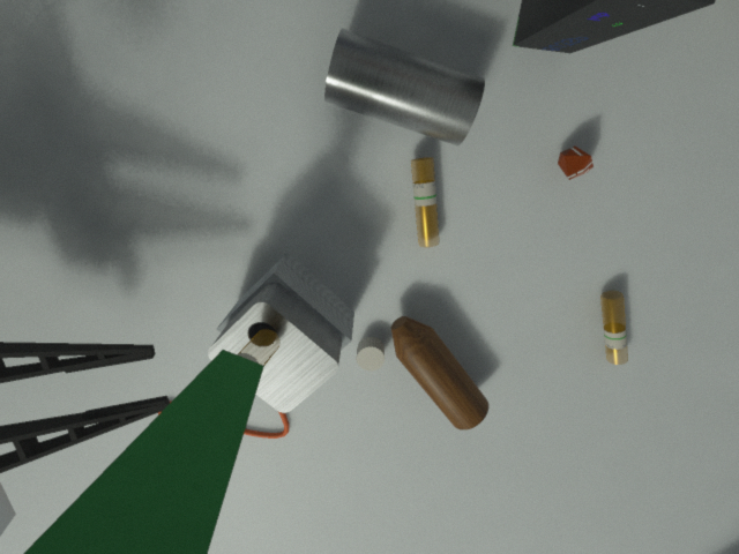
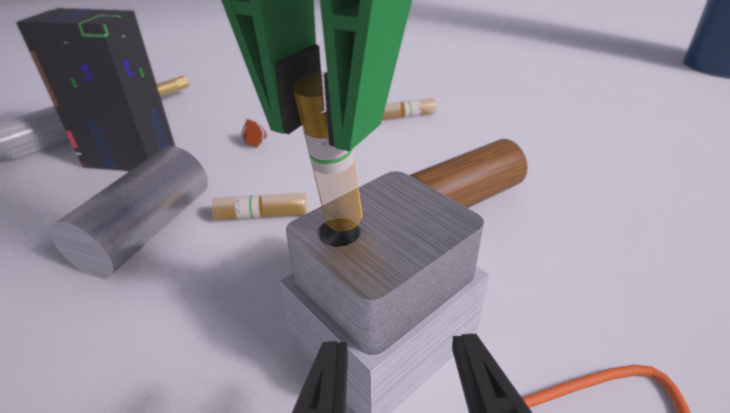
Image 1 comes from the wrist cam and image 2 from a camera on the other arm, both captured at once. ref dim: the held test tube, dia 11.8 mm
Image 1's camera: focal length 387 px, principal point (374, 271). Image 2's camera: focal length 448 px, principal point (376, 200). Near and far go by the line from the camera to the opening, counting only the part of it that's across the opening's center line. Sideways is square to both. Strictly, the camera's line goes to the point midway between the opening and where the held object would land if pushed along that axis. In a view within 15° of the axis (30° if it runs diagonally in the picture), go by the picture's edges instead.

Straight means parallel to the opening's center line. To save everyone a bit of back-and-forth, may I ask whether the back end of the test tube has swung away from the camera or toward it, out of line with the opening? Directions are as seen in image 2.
Toward

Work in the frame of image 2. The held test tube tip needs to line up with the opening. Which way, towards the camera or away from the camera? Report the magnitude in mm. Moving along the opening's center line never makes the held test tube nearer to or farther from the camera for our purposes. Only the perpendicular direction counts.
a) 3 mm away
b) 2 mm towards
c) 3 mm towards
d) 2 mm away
c

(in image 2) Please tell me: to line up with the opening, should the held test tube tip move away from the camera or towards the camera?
towards

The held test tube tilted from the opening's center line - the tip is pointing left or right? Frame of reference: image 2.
right

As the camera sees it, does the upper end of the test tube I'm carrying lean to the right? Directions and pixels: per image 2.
No
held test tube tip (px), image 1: (268, 340)
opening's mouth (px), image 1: (261, 334)
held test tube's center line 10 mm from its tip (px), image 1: (259, 350)
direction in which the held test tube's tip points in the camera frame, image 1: [0.14, -0.29, 0.95]
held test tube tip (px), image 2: (344, 218)
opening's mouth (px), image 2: (338, 232)
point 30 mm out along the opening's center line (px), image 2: (332, 146)
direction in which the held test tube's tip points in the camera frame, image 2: [0.08, 0.71, 0.69]
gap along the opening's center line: 2 mm
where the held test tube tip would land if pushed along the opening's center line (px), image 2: (344, 224)
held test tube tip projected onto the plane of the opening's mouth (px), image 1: (270, 337)
